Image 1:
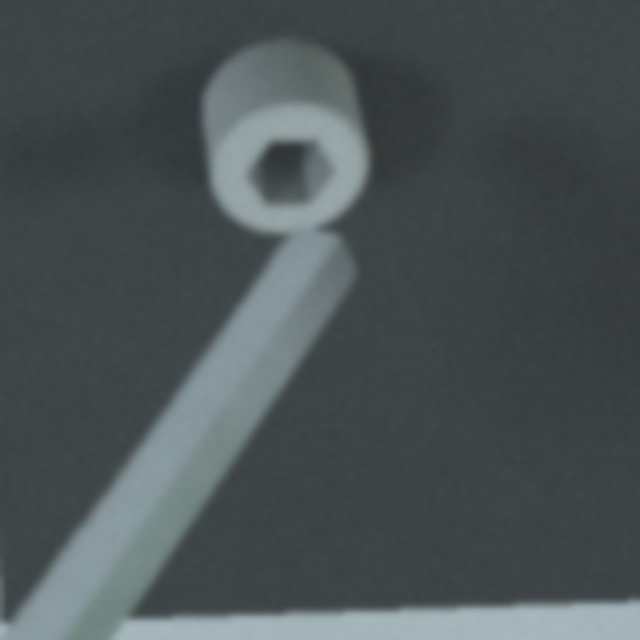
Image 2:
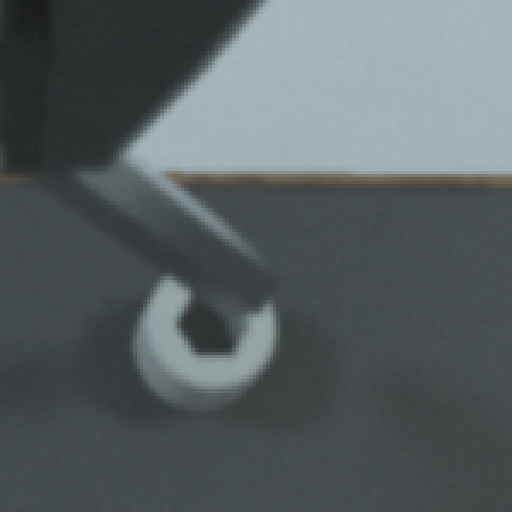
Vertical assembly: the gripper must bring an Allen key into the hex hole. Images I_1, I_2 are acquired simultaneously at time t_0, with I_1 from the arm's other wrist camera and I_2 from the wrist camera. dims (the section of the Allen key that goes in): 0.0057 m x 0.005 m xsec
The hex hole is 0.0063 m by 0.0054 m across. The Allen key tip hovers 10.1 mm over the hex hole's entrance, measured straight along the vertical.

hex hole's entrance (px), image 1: [290, 172]
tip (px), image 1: [319, 258]
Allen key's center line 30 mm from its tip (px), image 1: [124, 539]
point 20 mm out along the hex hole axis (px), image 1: [323, 361]
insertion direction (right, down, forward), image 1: [-0.03, -0.73, 0.68]
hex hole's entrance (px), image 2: [212, 324]
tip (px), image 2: [243, 286]
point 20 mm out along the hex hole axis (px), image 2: [257, 256]
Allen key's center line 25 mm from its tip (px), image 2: [126, 196]
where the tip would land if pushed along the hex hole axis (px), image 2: [222, 319]
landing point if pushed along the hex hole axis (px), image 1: [302, 167]
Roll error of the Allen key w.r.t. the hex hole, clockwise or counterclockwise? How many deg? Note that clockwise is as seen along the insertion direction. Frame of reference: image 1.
0°
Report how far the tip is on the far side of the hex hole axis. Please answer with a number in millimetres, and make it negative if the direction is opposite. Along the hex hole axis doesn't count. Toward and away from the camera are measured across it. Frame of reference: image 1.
-0.3
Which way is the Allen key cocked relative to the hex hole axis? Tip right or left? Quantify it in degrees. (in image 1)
right, 28°
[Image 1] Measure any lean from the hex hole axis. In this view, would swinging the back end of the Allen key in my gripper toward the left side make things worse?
Yes
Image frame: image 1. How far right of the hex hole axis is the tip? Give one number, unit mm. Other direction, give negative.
0.9
